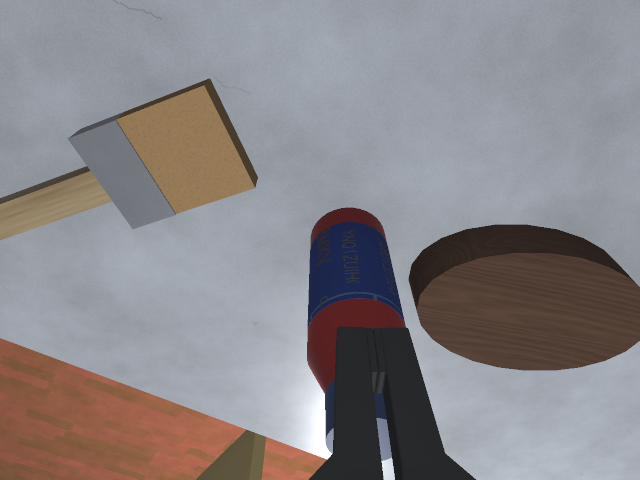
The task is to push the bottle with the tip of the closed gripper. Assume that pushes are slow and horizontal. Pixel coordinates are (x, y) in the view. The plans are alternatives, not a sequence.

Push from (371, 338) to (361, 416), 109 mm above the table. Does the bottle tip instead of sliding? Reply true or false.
true

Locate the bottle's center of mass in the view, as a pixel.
(353, 304)

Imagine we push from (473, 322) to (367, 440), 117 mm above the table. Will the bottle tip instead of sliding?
Yes
